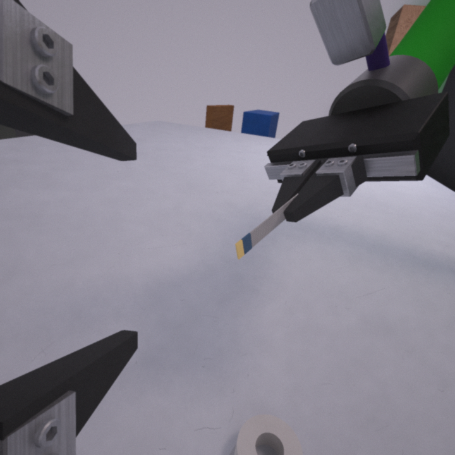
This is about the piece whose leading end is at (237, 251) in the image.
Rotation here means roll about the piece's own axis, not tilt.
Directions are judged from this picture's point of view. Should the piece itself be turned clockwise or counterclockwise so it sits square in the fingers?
Counterclockwise
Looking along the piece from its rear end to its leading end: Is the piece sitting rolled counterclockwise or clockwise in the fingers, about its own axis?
Counterclockwise
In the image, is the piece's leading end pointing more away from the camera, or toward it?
Toward
